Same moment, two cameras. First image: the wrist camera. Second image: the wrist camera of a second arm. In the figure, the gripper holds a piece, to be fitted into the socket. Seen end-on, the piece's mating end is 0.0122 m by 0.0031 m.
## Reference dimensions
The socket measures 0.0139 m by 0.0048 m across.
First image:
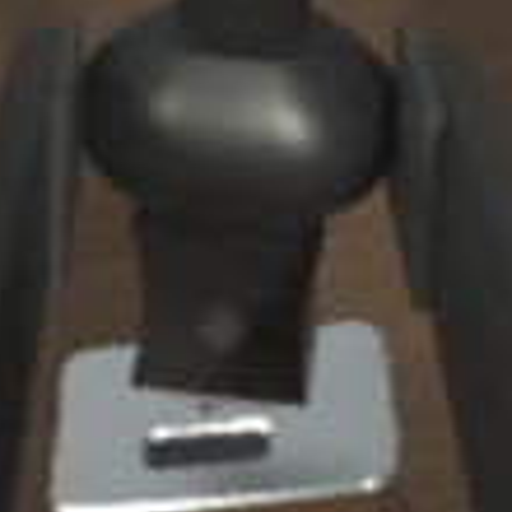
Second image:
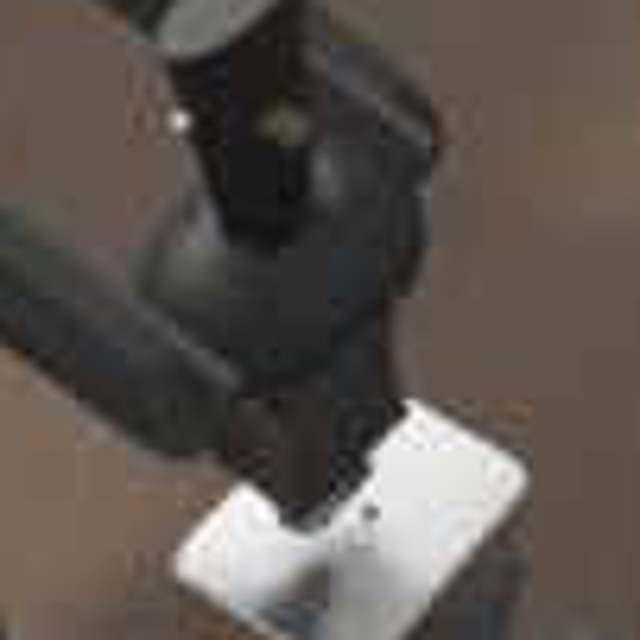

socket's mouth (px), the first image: (207, 444)
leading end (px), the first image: (223, 395)
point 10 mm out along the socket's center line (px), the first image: (193, 375)
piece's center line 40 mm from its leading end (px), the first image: (240, 87)
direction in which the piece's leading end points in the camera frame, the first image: [-0.03, 0.80, 0.60]
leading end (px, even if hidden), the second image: (317, 466)
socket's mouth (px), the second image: (327, 487)
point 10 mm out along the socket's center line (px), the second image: (332, 432)
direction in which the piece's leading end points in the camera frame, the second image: [0.13, 0.44, 0.89]
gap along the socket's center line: 6.7 mm
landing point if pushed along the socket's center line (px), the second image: (314, 503)
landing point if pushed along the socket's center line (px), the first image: (232, 441)

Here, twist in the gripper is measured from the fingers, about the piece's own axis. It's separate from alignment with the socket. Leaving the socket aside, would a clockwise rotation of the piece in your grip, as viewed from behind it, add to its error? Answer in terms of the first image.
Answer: Yes

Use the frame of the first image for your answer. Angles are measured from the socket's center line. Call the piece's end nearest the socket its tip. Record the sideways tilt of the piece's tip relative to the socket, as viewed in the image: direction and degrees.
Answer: Left, 10°

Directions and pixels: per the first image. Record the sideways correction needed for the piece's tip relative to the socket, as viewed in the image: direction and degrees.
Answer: Right, 10°

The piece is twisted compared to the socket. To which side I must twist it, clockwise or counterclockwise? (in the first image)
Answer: Counterclockwise

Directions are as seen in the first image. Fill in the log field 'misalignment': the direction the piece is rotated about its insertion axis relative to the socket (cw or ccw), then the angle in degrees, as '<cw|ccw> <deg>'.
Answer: cw 7

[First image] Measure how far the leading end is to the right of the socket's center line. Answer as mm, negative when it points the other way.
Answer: 2.6

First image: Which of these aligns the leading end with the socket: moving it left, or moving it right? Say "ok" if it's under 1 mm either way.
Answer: left

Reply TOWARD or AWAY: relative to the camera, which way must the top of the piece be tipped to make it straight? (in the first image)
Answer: AWAY

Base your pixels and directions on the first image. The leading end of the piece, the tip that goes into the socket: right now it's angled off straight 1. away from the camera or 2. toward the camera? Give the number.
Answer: 1

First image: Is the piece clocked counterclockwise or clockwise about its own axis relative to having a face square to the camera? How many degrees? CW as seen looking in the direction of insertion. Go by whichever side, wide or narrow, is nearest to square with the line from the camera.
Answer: clockwise, 5°
